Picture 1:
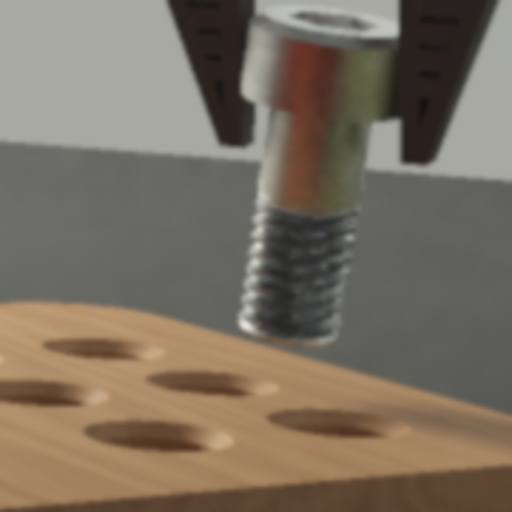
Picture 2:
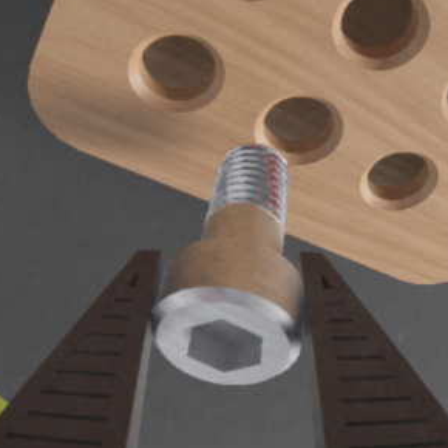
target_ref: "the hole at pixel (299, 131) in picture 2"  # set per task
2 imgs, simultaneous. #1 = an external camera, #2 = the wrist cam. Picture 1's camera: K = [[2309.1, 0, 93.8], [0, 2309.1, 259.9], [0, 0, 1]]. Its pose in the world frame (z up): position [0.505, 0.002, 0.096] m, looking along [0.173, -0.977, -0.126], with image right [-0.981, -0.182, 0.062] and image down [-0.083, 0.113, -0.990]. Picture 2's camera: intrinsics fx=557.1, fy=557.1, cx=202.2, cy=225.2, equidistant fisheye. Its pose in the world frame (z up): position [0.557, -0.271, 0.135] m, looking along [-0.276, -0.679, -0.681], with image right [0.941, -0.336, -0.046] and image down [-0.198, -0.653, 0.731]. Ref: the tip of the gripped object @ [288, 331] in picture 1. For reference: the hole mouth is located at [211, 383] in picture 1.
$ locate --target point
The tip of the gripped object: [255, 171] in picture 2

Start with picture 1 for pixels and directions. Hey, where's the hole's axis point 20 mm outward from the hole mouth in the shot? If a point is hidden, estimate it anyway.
[220, 255]
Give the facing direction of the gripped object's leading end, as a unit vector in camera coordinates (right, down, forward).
[-0.12, 0.95, 0.28]
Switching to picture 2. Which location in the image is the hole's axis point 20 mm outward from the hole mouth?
[307, 190]
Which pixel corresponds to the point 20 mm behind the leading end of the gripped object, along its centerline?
[244, 229]
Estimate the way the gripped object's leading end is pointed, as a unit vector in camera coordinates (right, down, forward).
[0.17, -0.64, 0.75]
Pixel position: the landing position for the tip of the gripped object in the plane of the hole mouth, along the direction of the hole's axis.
[254, 146]
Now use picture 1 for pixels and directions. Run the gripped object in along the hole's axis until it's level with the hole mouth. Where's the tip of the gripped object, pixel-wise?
[284, 388]
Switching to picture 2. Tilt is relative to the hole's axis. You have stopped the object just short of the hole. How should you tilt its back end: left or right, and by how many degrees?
Right, 6°
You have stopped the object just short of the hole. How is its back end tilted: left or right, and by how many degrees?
Left, 6°
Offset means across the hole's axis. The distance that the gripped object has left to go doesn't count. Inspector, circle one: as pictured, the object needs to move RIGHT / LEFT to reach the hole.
Right
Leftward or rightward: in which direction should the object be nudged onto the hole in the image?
Rightward
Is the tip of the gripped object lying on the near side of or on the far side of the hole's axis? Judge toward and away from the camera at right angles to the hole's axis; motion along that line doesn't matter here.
Far side
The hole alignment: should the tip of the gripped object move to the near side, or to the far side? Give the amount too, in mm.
Near side, 3 mm
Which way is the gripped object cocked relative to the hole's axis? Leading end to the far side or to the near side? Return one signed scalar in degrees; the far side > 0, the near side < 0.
7
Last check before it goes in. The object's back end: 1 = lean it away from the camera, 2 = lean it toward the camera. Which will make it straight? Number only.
1
